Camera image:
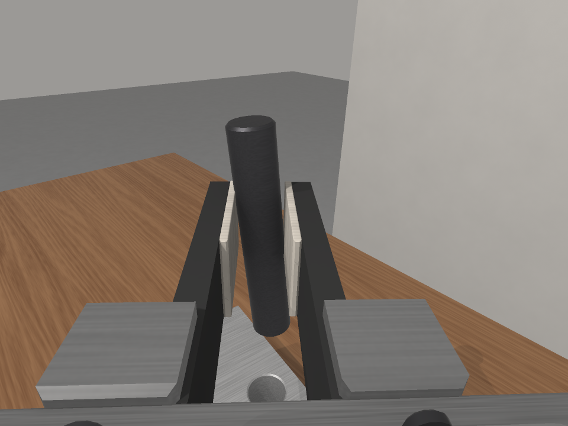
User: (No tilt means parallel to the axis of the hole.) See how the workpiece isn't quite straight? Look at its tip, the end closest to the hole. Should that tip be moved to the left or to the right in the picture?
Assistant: Left
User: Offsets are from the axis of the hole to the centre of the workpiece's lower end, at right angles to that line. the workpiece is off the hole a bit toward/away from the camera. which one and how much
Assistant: away, 3.5 mm
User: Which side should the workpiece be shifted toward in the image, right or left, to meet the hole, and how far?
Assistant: Left, 1.2 mm
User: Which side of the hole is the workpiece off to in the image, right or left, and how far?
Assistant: Right, 1.2 mm
